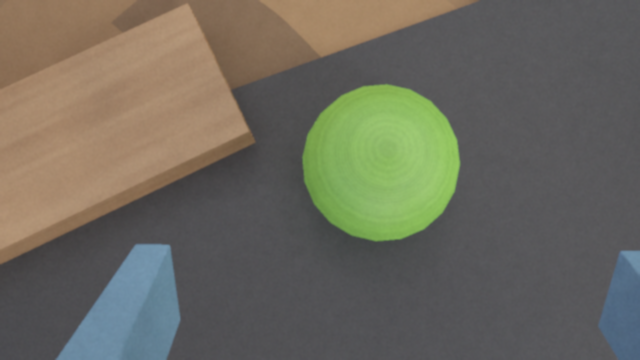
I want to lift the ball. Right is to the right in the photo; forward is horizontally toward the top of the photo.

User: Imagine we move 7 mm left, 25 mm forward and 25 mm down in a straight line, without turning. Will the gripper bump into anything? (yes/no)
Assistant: no
